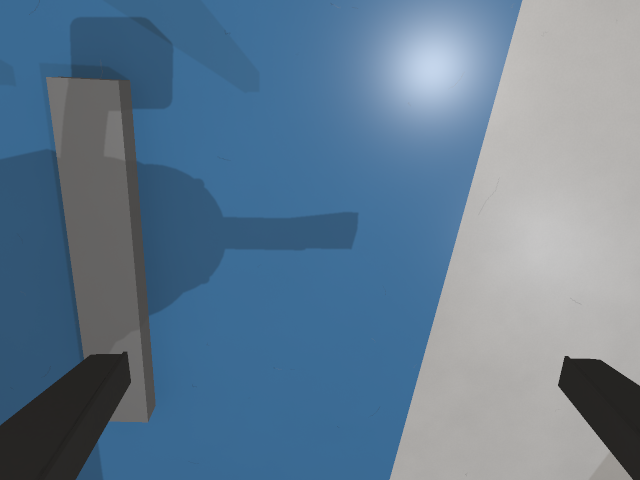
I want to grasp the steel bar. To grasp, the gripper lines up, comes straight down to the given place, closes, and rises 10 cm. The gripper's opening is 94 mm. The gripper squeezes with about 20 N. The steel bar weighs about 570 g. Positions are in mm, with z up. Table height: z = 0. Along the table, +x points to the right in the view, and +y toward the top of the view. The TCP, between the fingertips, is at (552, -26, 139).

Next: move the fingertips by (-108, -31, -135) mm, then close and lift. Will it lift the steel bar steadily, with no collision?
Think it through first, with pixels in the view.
Open fingertips: (16, 263) and (205, 266)
Their height above the table: 3 mm
Way in: clear.
The fingers overlap it by 11 mm from their tips.
Width at the pads: 29 mm
Once gripped, the pads press on it head-on.
Weight: about 570 g
Center of mass: (109, 266), 1 mm horizontally from the middle of where it's gripped
The pads can hold that.
Answer: Yes.

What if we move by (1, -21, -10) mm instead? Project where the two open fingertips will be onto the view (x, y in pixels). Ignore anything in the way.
(159, 413) and (531, 415)
